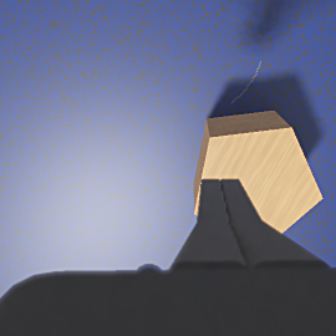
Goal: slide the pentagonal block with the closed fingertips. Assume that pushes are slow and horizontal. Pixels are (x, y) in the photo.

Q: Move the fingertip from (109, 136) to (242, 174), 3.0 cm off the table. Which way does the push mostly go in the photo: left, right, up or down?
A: right

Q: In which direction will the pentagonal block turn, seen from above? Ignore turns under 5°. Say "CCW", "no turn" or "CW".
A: no turn
